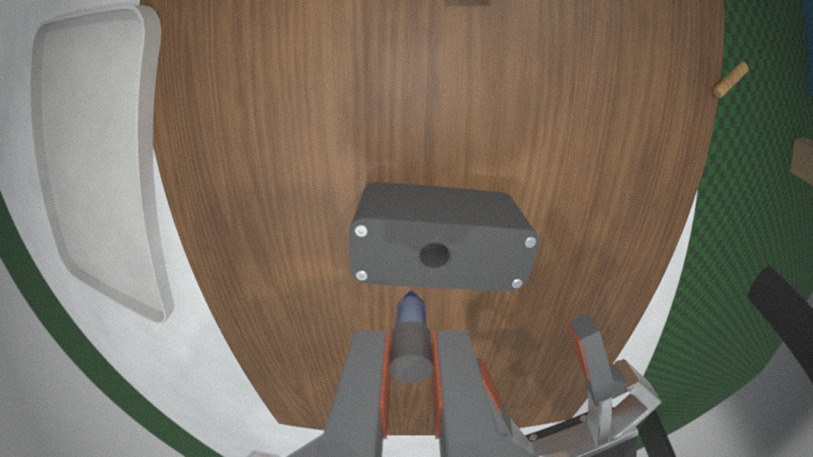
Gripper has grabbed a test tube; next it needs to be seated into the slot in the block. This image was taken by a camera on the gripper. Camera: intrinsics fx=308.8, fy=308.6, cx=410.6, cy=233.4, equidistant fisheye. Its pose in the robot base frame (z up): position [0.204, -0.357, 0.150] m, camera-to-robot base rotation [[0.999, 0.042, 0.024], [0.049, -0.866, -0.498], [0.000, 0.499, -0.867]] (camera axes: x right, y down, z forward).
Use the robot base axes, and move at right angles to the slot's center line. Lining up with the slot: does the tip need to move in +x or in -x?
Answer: +x
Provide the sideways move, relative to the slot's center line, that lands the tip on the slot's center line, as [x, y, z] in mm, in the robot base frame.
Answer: [10.3, 0.4, 0.0]
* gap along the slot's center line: 24.1 mm
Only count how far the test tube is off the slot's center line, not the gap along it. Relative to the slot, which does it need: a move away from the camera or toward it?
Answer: away
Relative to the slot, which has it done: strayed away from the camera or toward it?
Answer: toward
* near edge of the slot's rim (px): (434, 244)
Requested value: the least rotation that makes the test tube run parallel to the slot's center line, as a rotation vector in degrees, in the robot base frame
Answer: [7, 0, 0]
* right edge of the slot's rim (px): (449, 256)
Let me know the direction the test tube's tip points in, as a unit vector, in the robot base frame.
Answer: [0.01, -0.12, -0.99]
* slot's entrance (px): (434, 257)
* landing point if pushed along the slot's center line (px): (411, 256)
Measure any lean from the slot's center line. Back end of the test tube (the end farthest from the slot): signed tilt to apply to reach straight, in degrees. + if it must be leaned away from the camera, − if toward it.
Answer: 7°
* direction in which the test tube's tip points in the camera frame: [0.00, -0.39, 0.92]
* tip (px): (411, 293)
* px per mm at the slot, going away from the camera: 1.9
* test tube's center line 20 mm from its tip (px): (411, 328)
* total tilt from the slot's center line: 7°
